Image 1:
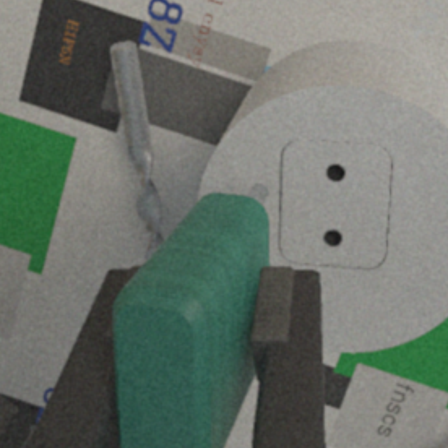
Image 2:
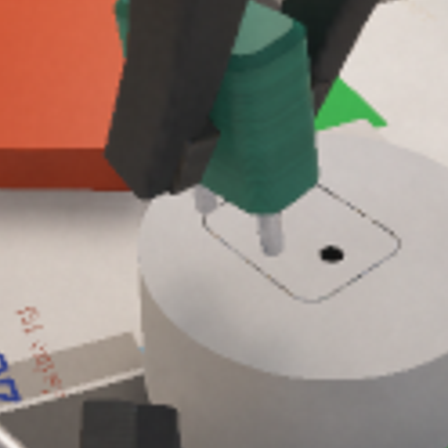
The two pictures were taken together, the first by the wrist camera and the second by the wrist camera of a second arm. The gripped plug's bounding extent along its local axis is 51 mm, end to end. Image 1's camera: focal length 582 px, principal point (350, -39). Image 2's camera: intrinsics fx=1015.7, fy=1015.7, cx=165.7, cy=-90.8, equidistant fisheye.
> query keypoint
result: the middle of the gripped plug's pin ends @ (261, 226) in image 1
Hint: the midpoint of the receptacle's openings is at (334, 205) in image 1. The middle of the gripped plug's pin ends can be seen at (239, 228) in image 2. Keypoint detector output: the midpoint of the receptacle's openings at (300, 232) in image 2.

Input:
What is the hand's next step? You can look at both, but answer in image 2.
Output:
Swing the gripped plug's rear end 8 degrees right and 3 degrees to the far side, pivoting on its tip. Twist it 3 degrees clockwise, as seen from its rear end. Shift the gripped plug 12.4 mm right and 12.2 mm to the far side. Then slide it straight in.
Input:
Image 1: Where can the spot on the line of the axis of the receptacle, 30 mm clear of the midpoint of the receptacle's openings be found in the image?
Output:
(322, 287)
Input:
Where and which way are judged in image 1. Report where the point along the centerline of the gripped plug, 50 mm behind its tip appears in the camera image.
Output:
(159, 396)
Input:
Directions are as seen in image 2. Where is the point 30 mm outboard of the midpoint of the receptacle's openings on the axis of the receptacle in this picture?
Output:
(307, 116)
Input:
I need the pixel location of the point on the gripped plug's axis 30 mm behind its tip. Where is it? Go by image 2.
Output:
(219, 108)
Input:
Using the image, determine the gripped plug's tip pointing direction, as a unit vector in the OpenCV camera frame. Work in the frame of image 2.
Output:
[0.16, 0.89, 0.42]
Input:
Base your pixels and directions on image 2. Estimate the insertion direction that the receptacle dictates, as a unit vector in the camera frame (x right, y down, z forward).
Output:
[0.02, 0.92, 0.39]
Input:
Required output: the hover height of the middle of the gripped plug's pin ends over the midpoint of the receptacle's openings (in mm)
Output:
10.8 mm
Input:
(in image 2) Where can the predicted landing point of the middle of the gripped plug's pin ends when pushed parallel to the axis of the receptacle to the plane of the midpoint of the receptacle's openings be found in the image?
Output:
(238, 268)
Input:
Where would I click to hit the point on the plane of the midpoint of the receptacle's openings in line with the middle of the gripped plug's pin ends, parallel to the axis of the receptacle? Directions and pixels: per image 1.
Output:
(269, 201)
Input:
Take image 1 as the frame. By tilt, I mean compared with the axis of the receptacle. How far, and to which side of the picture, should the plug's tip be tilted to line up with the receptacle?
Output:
8° to the left
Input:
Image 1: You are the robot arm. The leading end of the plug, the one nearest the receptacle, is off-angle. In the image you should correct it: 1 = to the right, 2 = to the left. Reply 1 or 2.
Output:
2
